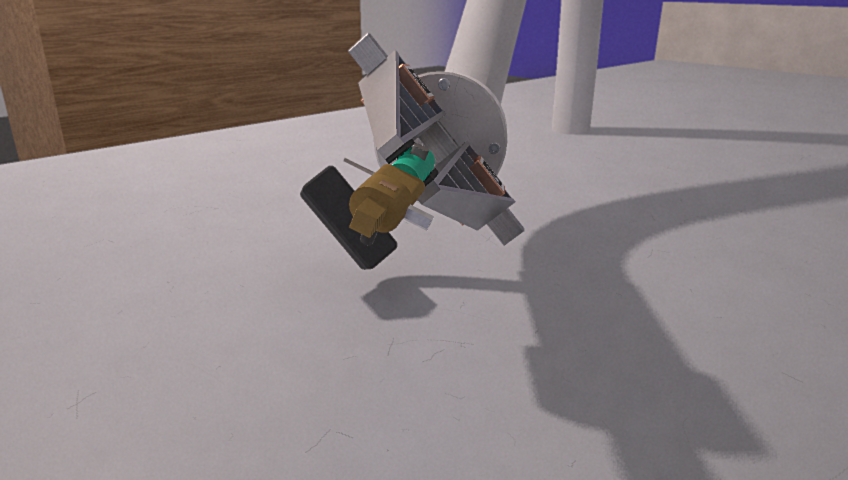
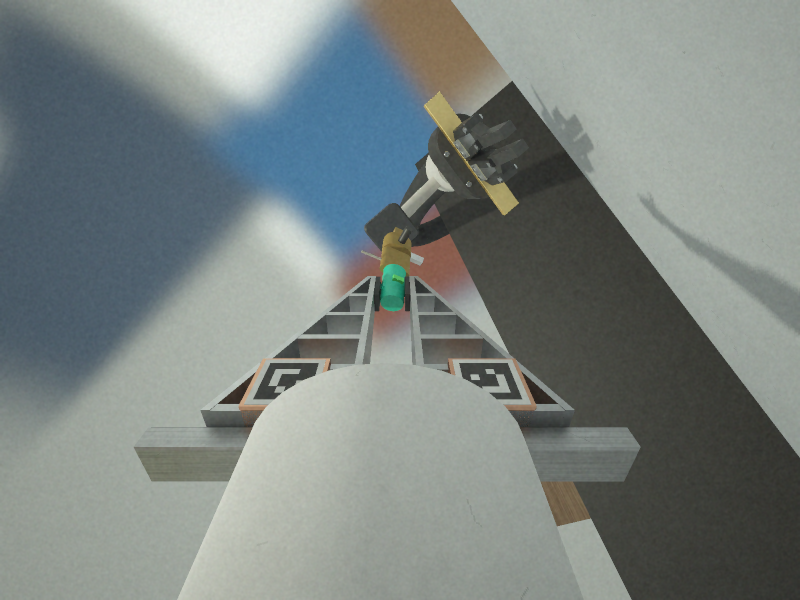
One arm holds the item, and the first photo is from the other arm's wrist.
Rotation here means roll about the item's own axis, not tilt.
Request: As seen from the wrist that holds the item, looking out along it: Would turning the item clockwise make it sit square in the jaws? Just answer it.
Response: No

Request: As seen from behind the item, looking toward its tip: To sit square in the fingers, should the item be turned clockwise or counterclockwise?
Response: Counterclockwise

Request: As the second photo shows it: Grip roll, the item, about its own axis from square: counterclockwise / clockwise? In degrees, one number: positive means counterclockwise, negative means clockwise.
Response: -26

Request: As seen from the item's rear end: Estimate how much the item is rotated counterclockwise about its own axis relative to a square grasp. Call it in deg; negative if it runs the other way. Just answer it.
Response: -26
